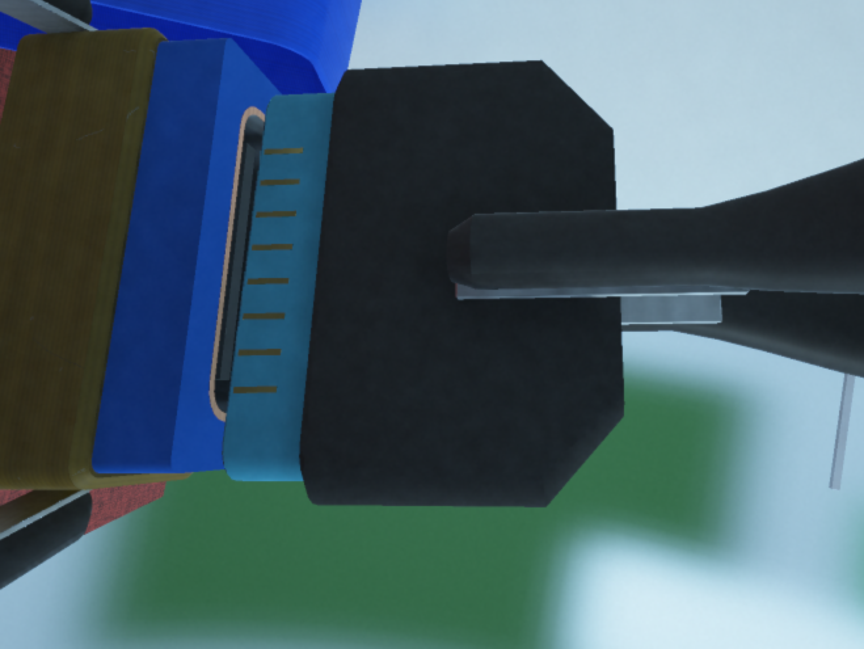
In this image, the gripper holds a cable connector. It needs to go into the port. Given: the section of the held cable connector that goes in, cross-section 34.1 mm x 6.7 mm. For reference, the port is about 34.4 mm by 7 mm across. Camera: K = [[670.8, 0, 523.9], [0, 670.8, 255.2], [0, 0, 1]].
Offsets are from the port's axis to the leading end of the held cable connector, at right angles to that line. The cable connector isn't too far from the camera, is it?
No, it isn't.
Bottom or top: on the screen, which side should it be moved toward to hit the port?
top
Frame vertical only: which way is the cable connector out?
Toward the bottom
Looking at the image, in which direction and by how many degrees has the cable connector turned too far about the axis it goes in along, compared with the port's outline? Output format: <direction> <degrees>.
clockwise 2
